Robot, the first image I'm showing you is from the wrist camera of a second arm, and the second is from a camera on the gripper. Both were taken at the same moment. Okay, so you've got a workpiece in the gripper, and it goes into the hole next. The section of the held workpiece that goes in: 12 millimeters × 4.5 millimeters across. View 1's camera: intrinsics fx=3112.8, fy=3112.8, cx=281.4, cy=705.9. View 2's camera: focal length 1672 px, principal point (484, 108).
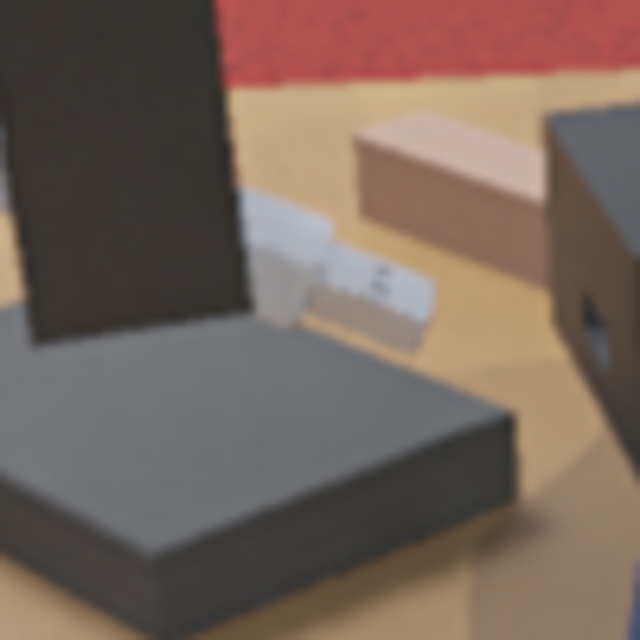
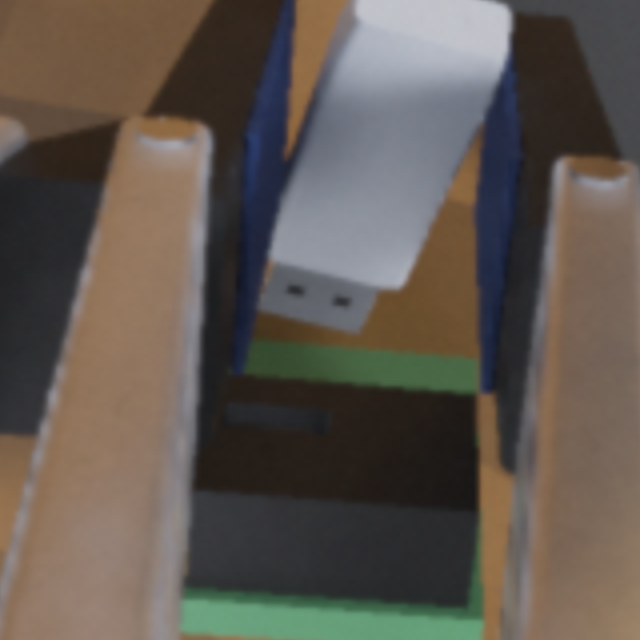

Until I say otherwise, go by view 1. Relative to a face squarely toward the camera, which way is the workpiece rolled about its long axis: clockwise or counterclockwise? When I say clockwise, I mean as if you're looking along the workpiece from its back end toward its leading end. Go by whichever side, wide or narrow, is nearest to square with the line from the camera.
clockwise
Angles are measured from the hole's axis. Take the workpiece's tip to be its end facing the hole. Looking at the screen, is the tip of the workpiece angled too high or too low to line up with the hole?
Too low
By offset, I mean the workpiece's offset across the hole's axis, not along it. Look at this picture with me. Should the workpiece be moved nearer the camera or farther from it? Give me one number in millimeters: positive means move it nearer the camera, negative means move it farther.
+2.1 mm
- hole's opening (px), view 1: (594, 327)
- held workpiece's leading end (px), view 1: (425, 319)
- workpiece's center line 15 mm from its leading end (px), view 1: (288, 265)
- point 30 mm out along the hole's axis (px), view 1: (301, 364)
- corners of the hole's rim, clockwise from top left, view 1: (580, 282), (607, 326), (608, 374), (582, 328)
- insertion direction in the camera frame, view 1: [0.99, -0.13, 0.07]
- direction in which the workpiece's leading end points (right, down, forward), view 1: [0.93, 0.36, 0.10]
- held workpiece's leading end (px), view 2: (310, 306)
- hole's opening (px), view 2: (276, 418)
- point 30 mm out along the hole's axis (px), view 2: (291, 192)
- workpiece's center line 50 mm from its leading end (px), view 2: (431, 20)
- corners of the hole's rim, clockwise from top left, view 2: (226, 402), (330, 410), (327, 435), (220, 426)
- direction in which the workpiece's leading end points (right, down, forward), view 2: [-0.30, 0.61, 0.73]
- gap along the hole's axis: 16.7 mm
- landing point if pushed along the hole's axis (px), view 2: (301, 429)
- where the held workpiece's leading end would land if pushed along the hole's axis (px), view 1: (587, 299)
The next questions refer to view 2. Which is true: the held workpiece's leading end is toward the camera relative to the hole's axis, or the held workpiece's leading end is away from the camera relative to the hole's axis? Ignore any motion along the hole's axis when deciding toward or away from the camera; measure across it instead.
toward
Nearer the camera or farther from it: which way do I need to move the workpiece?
Farther from it.
